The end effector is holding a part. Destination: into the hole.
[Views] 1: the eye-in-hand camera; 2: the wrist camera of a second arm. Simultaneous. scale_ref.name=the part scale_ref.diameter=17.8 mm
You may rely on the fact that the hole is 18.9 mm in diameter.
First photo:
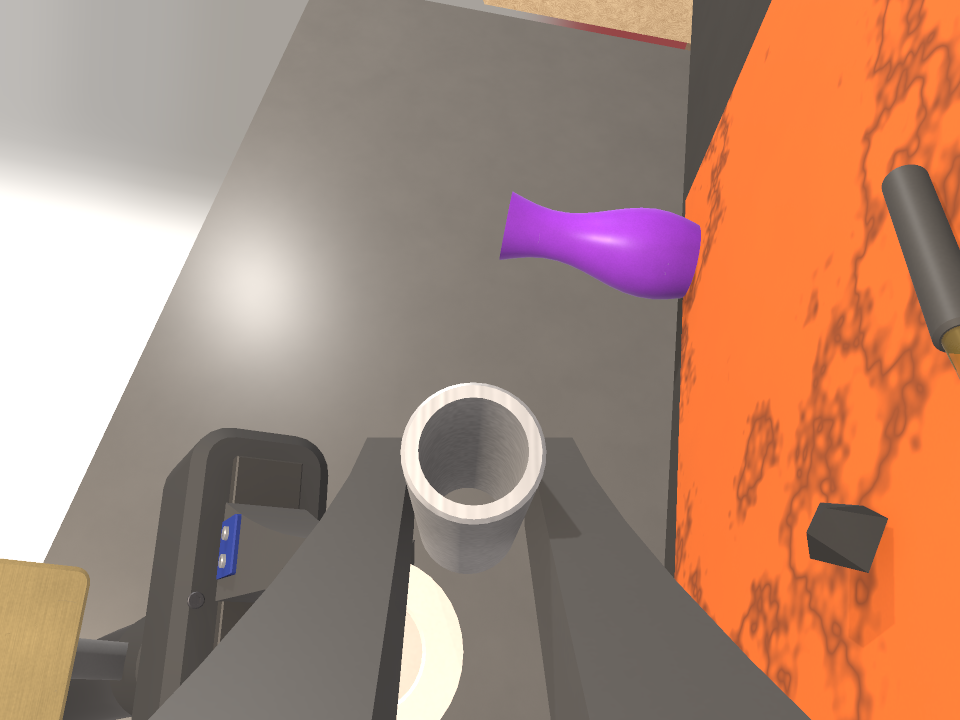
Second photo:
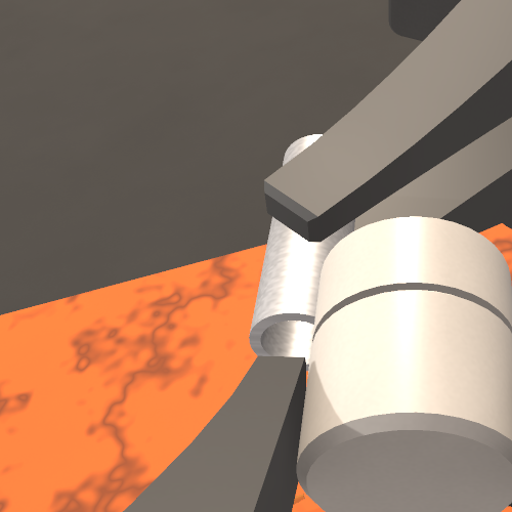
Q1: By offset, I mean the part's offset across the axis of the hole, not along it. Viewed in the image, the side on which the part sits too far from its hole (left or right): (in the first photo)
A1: Right
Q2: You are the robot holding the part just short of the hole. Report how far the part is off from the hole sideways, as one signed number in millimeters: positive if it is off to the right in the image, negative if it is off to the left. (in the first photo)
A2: +17.2 mm
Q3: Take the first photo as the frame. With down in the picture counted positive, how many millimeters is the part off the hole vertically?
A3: -22.1 mm
